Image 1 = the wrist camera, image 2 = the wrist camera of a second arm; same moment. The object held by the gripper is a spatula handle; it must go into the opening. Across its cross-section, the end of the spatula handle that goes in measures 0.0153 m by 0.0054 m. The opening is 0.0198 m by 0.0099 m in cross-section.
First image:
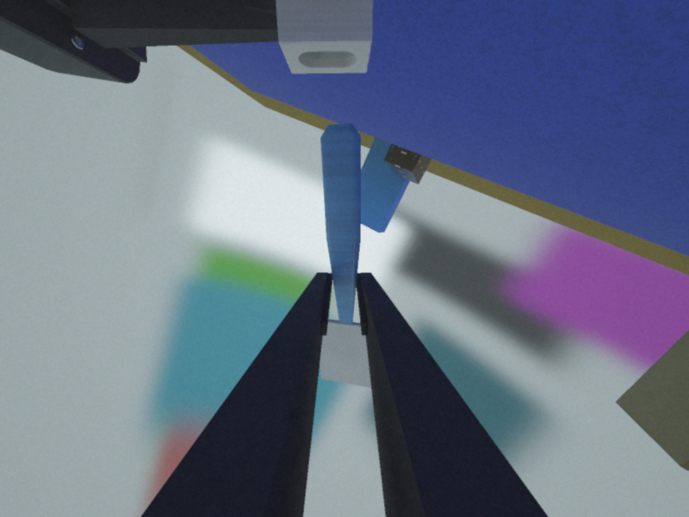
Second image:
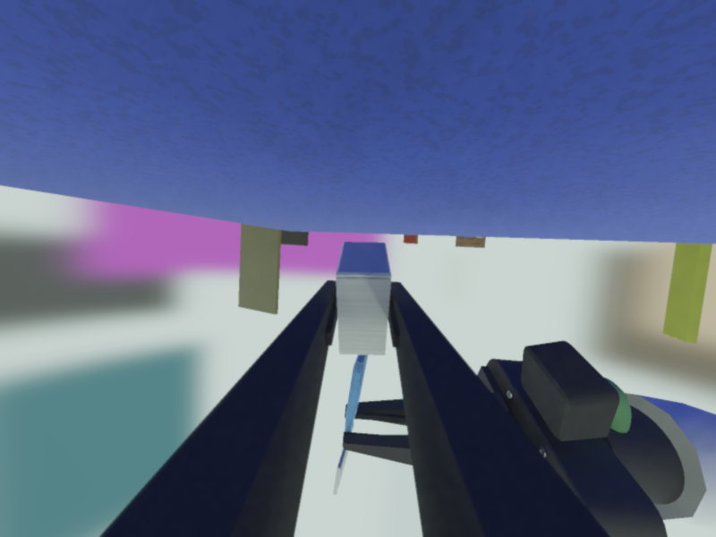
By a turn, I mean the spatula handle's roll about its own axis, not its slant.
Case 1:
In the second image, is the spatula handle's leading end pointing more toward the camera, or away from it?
toward
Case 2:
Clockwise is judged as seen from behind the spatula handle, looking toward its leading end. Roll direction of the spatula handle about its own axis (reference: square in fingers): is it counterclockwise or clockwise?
counterclockwise
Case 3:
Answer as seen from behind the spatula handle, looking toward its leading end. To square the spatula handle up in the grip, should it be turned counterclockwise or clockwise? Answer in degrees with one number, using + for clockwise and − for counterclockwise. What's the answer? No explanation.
13.7
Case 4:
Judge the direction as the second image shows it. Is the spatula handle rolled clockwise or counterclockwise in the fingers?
clockwise
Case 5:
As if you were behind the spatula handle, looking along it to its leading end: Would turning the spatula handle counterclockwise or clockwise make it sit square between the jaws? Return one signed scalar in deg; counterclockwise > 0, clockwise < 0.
-13.7
